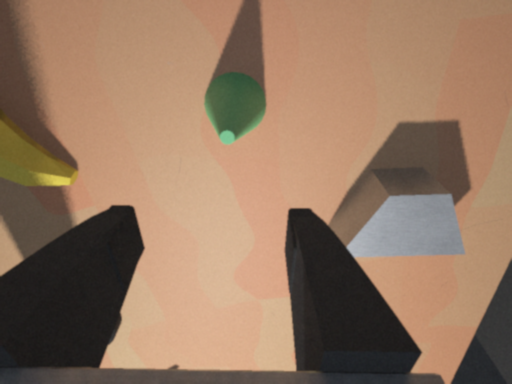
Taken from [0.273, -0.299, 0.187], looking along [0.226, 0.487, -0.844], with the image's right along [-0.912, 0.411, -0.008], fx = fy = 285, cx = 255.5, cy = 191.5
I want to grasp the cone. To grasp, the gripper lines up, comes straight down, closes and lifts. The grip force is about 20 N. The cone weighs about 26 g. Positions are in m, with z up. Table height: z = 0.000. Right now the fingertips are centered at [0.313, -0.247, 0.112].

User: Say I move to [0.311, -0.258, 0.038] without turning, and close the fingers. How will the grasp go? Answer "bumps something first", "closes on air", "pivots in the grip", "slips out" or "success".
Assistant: success
